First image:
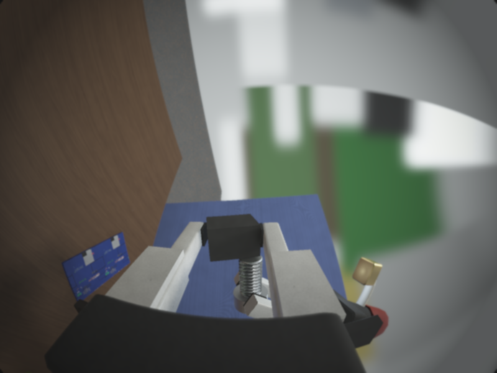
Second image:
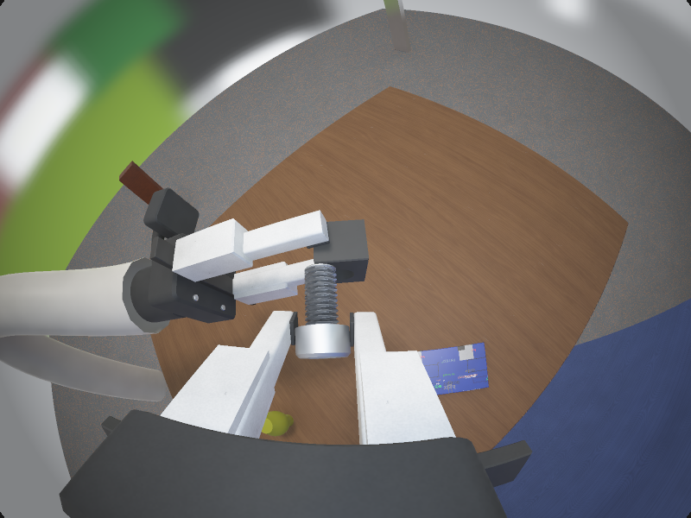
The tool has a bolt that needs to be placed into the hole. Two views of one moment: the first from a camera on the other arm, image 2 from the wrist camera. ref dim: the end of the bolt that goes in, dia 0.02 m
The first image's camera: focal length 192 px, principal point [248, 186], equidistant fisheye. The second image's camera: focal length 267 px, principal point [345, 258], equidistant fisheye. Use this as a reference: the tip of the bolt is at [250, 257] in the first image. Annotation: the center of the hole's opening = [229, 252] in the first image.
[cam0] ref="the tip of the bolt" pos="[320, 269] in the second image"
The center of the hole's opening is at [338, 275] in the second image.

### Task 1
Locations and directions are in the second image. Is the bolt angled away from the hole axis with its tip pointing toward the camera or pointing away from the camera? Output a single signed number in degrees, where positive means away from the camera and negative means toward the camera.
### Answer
-1

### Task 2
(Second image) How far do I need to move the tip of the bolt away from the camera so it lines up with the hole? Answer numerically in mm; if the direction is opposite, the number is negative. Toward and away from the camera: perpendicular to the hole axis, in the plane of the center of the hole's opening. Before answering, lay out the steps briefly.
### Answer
The second image: tip at [320, 269], hole at [338, 275]
The first image: tip at [250, 257], hole at [229, 252]
Let g be the gap along the axis, d the offset away from the second image's camera, and s the offset to the right in the second image
s ≈ -11.7 mm
In the second image it looks -4.7 mm out along the axis: 0.94 g + 0.35 d + 0.01 s = -4.7
In the first image it looks 17.2 mm across the axis (right is positive): -0.99 d - 0.15 s = 17.2
Solving: g = 0.9 mm, d = -15.6 mm
So: 15.6

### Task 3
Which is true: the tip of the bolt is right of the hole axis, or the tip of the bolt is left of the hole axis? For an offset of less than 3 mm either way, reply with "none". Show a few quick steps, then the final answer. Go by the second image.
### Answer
Tip at [320, 269], hole at [338, 275]
Gap along the axis ≈ 1.0 mm
Pushed straight in, it lands at [320, 267]
Its miss has a component of 18.3 px left
Scale that way ≈ 1.56 px/mm
Offset = 18.3 / 1.56 = 11.7 mm
So: Left
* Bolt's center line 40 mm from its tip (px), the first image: [250, 294]
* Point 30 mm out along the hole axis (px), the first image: [230, 280]
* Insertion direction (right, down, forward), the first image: [-0.02, -0.99, -0.14]
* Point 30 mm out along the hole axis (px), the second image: [342, 319]
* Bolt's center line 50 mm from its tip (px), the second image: [323, 351]
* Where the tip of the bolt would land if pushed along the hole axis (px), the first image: [250, 256]
